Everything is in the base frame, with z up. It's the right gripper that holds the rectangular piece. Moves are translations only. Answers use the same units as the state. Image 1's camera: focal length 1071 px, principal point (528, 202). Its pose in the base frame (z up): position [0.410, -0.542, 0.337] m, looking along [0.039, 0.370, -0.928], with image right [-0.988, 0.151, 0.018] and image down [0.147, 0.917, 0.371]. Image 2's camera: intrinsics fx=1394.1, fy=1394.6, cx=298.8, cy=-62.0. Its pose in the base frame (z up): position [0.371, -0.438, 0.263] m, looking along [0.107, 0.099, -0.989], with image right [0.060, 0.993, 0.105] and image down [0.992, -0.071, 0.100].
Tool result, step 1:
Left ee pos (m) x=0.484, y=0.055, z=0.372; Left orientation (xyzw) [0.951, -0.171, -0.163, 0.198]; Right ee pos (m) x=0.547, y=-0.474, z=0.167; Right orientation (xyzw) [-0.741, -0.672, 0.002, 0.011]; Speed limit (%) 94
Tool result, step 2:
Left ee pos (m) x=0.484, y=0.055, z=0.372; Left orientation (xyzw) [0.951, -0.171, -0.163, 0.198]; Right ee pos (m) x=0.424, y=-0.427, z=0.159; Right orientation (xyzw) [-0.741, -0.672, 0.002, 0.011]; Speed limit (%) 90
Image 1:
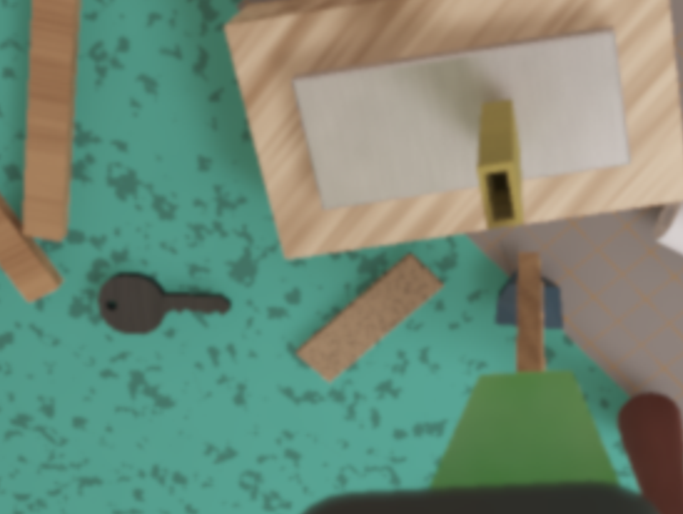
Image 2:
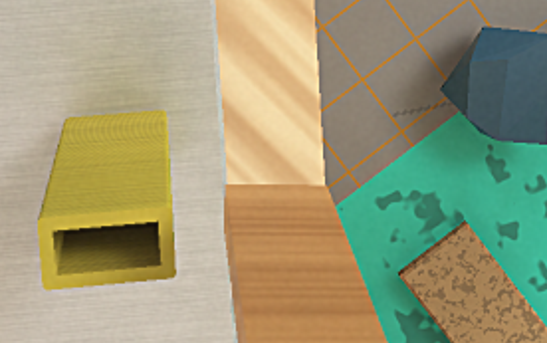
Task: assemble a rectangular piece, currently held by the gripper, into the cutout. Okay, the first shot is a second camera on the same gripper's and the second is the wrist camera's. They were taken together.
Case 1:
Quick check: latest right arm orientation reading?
[-0.741, -0.672, 0.002, 0.011]

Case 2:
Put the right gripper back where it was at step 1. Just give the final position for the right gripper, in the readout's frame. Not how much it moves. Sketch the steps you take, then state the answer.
Now at x=0.424, y=-0.427, z=0.159
Move by x=0.123, y=-0.047, z=0.008
x: 0.424 + 0.123 = 0.547
y: -0.427 - 0.047 = -0.474
z: 0.159 + 0.008 = 0.167
Final answer: x=0.547, y=-0.474, z=0.167

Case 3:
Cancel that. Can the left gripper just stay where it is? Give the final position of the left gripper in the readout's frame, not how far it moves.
x=0.484, y=0.055, z=0.372
